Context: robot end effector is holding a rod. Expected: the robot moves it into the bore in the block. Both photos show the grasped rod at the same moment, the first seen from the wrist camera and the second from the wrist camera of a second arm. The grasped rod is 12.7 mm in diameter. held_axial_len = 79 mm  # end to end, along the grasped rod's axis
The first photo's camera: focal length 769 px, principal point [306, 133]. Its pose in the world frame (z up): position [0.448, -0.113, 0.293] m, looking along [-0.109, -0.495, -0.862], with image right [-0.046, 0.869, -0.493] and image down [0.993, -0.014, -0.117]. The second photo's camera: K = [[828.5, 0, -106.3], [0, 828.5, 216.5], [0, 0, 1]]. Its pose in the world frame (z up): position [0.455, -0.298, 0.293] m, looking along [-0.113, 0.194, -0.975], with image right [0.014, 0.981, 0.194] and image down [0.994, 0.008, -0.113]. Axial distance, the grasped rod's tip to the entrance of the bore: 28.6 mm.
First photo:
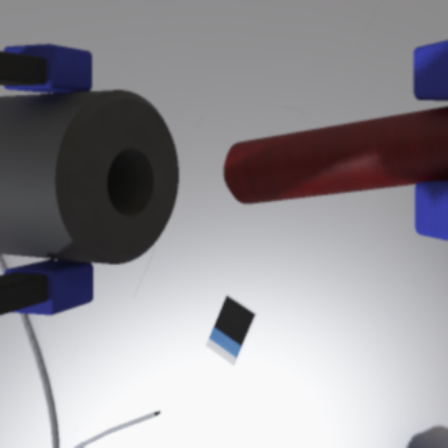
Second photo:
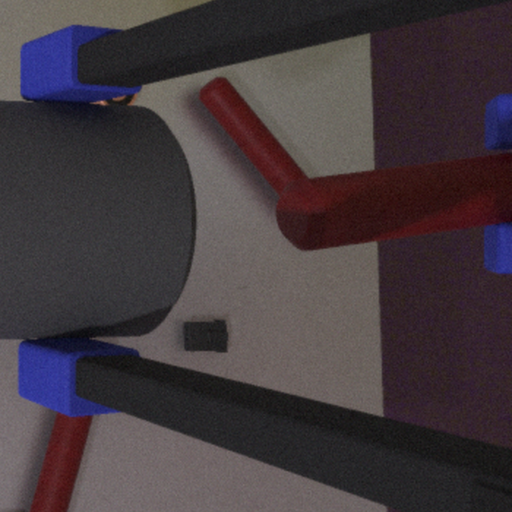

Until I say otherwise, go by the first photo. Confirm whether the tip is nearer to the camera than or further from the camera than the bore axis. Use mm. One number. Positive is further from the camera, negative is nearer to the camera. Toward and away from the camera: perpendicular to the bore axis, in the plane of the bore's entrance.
-1.0
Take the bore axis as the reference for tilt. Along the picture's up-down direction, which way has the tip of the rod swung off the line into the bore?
Downward
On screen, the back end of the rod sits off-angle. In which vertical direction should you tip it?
Down
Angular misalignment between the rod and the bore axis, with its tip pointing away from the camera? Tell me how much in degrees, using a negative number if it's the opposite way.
2
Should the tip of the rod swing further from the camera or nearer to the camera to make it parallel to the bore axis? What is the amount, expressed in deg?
nearer, 2°
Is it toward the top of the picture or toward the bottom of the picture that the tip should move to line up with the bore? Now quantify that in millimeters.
down, 2.1 mm
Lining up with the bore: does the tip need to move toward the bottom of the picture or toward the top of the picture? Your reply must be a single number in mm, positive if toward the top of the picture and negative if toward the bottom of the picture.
-2.1
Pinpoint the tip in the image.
[236, 174]
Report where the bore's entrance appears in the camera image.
[131, 182]
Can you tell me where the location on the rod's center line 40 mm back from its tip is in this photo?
[420, 147]
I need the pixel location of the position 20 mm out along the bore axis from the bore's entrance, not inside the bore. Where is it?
[204, 183]
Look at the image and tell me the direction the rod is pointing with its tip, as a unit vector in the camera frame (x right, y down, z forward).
[-0.85, 0.14, 0.51]
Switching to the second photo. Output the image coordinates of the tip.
[291, 216]
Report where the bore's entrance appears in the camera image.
[138, 228]
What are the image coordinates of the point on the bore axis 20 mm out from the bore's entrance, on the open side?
[244, 228]
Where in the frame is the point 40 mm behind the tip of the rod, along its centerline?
[488, 190]
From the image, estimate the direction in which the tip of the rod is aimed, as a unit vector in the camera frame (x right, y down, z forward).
[-0.98, 0.12, -0.17]
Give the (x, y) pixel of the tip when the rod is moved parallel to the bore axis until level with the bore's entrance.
[140, 215]
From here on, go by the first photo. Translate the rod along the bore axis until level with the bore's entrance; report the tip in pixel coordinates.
[128, 172]
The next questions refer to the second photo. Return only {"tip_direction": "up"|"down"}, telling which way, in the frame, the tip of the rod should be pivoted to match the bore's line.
{"tip_direction": "up"}
